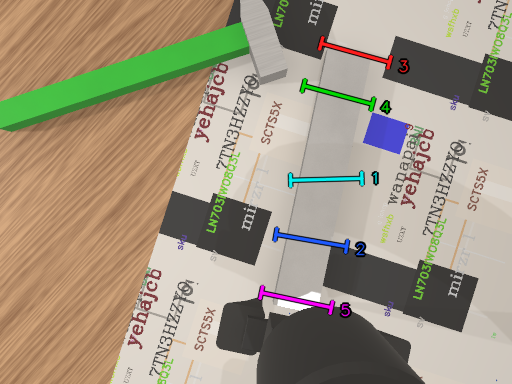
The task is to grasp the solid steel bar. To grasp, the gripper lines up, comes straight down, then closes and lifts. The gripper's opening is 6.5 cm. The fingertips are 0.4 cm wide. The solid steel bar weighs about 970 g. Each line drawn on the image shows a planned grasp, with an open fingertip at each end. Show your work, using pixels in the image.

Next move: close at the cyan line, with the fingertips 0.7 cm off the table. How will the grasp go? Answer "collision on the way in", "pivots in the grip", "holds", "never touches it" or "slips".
Open fingertips: [290, 180] and [361, 178]
Way in: clear.
The fingers overlap it by 0.6 cm from their tips.
Width at the pads: 4.1 cm
Once gripped, the pads press on it about 15° from head-on.
Weight: about 970 g
Center of mass: [321, 180], 0.1 cm horizontally from the middle of where it's gripped
The pads can hold that.
Answer: holds
